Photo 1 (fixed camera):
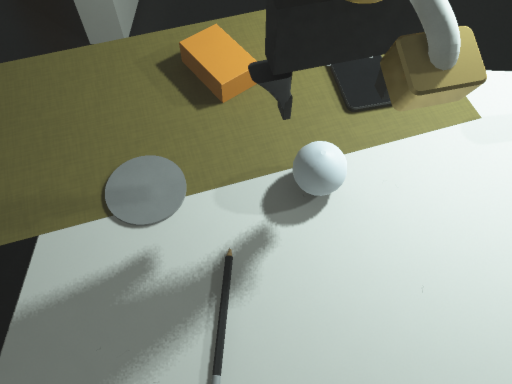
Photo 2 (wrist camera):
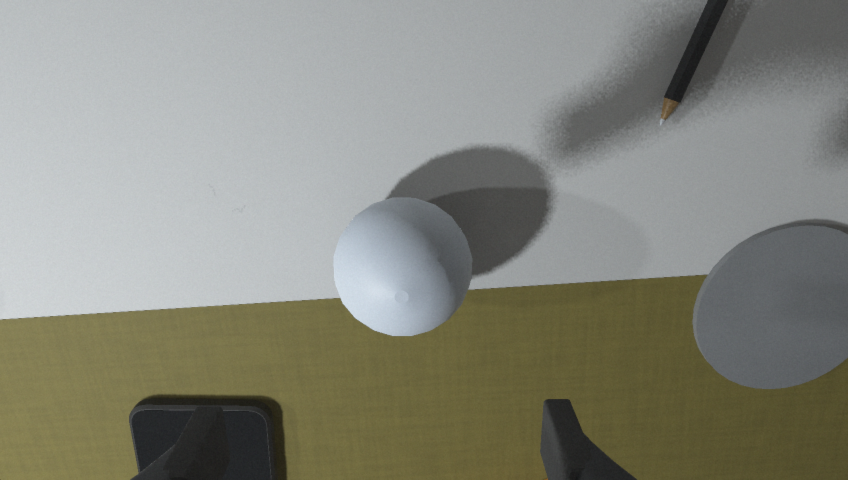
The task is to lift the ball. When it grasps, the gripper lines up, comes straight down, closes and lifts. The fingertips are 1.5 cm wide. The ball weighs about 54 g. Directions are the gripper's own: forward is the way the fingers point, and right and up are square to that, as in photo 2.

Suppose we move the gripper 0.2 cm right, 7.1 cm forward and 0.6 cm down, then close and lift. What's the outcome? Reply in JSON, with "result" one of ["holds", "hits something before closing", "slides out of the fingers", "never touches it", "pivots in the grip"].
{"result": "slides out of the fingers"}

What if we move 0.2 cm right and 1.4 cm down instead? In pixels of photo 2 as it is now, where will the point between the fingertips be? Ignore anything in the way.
(394, 471)

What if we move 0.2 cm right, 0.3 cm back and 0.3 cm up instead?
(393, 426)
